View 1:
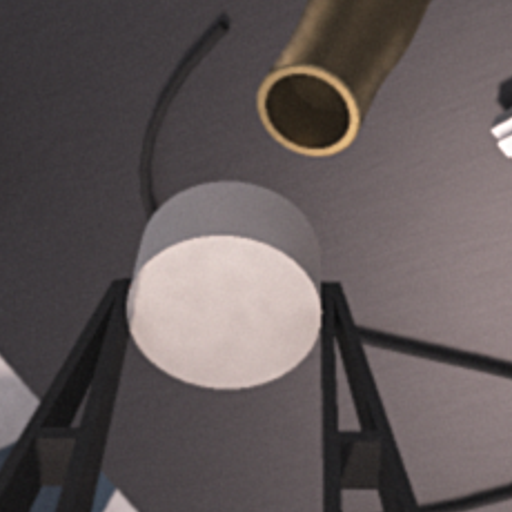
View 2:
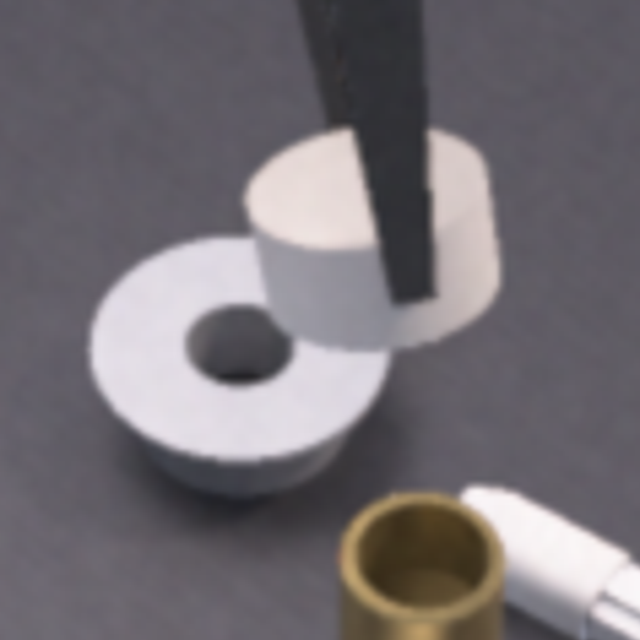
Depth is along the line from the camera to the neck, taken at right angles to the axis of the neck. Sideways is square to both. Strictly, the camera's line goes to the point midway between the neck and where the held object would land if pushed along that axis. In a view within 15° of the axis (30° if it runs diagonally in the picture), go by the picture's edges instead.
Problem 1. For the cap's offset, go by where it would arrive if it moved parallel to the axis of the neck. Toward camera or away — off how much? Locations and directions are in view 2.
1.6 mm away from the camera.
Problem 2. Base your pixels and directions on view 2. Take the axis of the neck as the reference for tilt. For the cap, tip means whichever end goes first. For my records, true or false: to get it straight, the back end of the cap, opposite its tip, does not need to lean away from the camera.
True
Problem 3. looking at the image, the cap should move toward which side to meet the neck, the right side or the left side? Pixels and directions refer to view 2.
the right side
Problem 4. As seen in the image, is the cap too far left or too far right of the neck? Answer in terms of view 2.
Too far left
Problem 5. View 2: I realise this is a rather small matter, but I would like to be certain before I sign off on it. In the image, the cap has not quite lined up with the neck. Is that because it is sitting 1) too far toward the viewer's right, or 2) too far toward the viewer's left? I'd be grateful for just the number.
2
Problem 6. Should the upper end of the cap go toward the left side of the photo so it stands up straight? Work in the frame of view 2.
No
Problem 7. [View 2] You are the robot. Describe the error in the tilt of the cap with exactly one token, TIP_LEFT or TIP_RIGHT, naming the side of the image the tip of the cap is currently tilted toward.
TIP_RIGHT
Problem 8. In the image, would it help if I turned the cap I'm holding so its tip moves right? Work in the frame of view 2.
No
